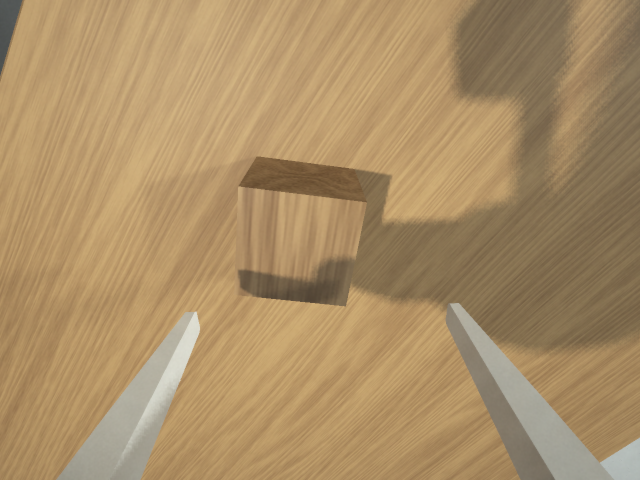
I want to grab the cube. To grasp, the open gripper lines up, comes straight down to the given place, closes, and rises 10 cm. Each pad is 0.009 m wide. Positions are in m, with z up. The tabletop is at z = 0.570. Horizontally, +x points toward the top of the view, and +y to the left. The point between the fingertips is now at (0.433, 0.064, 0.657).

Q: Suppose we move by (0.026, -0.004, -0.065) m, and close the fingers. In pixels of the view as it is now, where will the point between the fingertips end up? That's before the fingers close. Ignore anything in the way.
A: (327, 191)

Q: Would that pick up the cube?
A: Yes.
